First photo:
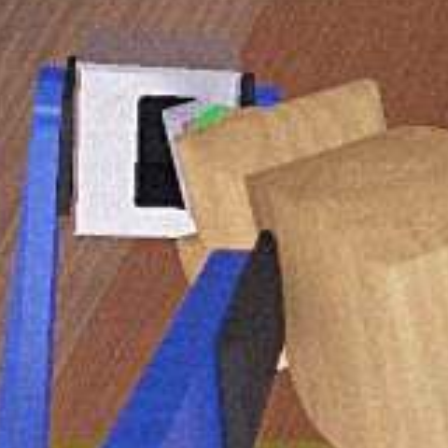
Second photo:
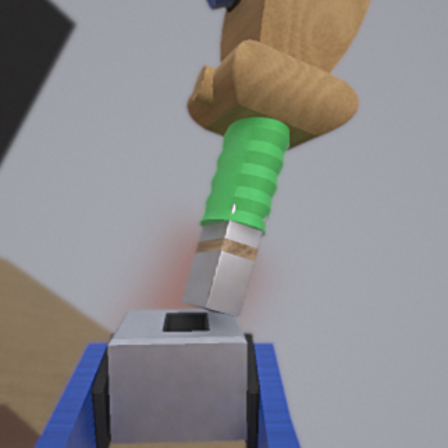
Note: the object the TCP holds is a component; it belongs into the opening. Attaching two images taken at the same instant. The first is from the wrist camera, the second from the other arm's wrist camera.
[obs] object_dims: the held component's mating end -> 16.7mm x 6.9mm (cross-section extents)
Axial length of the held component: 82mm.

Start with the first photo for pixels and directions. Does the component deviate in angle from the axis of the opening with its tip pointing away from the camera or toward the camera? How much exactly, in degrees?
Away, 10.9 degrees
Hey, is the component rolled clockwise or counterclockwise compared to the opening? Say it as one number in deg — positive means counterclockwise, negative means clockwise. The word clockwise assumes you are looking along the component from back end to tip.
15.0
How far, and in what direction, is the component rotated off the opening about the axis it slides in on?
15.0 degrees counterclockwise
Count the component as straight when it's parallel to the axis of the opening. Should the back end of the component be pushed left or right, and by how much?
Left, 16.9°
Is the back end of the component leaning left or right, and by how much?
Right, 16.9°
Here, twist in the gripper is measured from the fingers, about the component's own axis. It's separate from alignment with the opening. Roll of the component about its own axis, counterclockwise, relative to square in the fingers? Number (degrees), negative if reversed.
11.5
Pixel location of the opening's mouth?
[165, 153]
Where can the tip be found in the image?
[195, 156]
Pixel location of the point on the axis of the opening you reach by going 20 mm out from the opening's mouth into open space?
[163, 212]
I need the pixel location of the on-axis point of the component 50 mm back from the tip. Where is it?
[332, 247]
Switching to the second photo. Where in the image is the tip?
[208, 309]
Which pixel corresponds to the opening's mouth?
[186, 321]
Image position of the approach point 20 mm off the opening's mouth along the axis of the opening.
[184, 215]
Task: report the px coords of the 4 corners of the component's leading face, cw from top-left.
[182, 303], [205, 307], [238, 317], [212, 311]
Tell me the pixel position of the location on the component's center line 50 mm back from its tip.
[276, 64]
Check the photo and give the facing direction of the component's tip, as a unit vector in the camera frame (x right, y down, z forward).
[-0.26, 0.96, -0.08]
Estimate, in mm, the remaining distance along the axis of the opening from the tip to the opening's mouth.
2.0 mm
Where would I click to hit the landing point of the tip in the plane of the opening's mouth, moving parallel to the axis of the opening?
[209, 320]
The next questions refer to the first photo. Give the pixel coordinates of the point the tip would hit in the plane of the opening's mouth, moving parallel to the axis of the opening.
[195, 151]
